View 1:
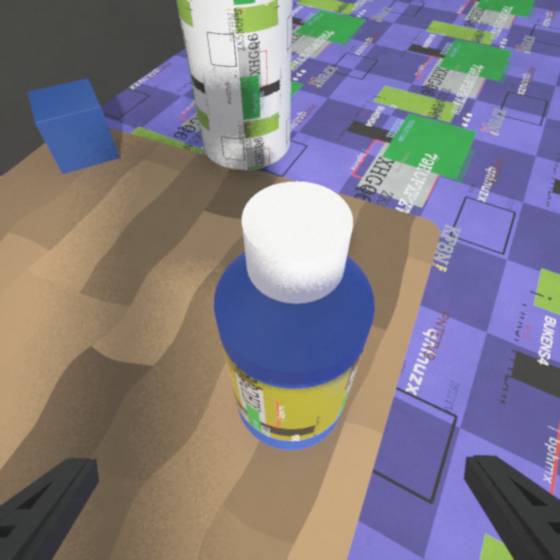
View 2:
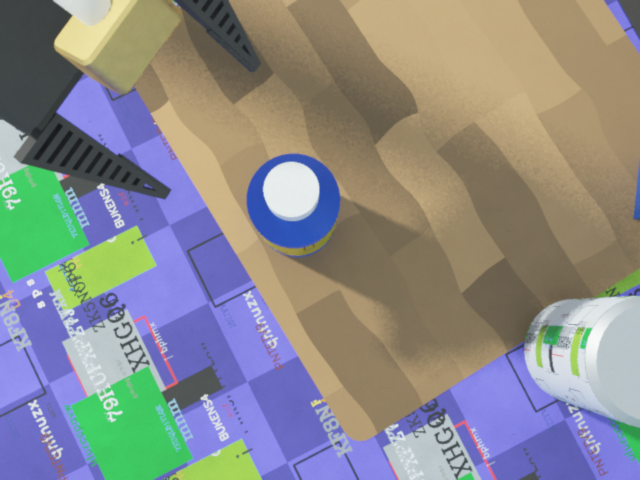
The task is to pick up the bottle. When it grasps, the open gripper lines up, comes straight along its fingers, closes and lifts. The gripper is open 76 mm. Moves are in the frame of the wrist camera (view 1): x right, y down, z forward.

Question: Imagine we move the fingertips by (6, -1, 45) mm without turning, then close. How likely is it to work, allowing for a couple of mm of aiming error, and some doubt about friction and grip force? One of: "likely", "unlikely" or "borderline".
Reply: unlikely

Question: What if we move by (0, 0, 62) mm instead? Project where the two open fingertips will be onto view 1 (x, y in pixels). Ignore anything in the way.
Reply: (174, 390) and (386, 388)

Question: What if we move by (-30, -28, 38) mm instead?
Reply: (53, 319) and (306, 317)

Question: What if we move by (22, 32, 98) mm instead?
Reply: (245, 439) and (415, 438)

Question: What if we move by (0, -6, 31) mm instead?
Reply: (146, 397) and (415, 395)
